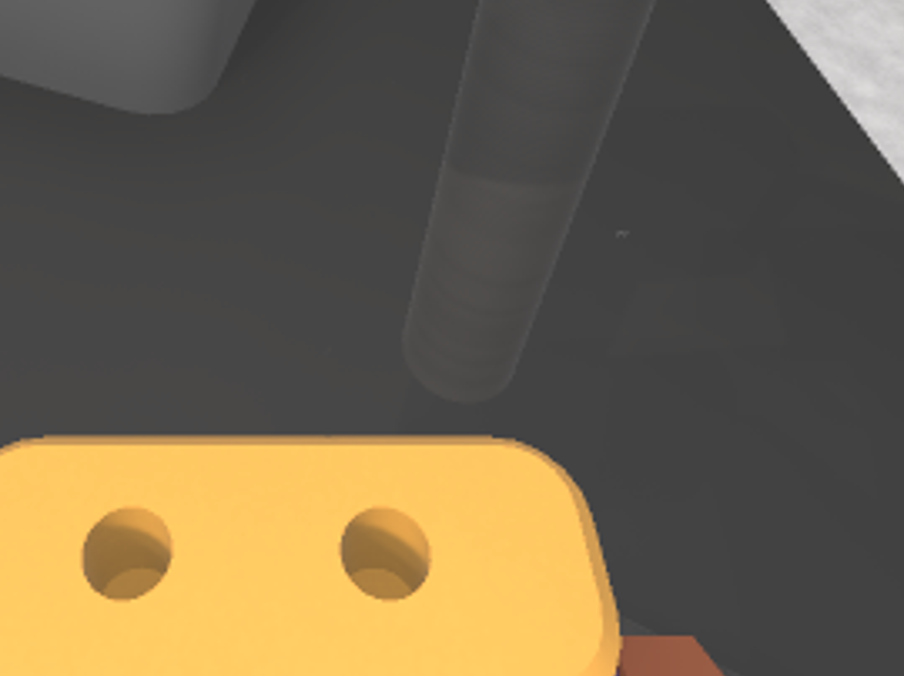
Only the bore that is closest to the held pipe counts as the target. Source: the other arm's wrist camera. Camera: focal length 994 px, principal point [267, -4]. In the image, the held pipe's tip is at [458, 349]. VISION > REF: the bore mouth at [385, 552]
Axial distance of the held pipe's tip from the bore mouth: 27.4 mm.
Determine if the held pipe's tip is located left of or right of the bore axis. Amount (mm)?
Right, 2.7 mm

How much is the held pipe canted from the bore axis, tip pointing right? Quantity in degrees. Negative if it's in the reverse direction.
-3.2

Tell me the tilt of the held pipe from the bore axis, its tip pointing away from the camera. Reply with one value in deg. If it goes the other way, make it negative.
4.5

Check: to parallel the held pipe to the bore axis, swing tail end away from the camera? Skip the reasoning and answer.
Yes

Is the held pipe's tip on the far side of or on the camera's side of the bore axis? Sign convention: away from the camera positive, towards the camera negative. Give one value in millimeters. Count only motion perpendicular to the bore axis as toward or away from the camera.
-0.2

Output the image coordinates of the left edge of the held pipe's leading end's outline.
[403, 334]

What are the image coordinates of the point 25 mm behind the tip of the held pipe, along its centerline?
[546, 56]

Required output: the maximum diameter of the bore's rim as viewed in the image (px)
97 px

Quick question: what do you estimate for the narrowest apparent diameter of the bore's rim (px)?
87 px

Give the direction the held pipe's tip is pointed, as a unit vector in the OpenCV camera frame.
[-0.03, 0.76, 0.65]

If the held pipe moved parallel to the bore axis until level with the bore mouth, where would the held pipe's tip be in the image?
[419, 563]

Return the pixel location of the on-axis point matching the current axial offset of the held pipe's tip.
[415, 336]

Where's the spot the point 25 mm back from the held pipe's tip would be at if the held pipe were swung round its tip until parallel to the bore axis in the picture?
[518, 24]

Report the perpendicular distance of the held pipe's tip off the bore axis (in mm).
2.7 mm
